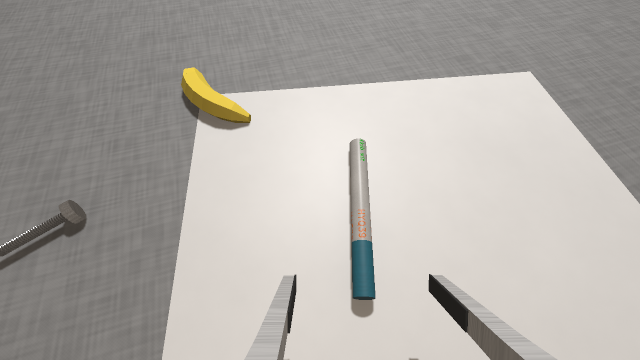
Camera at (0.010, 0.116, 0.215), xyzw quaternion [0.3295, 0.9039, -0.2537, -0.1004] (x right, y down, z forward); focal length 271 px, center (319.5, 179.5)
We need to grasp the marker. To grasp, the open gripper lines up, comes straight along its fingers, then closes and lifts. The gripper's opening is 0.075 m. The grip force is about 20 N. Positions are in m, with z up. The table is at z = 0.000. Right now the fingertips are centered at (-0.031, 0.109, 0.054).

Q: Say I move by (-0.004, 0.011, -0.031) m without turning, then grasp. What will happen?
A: The fingers miss it, and close on air.

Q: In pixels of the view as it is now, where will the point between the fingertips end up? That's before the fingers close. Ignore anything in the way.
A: (372, 301)

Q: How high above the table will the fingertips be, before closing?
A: 0.023 m
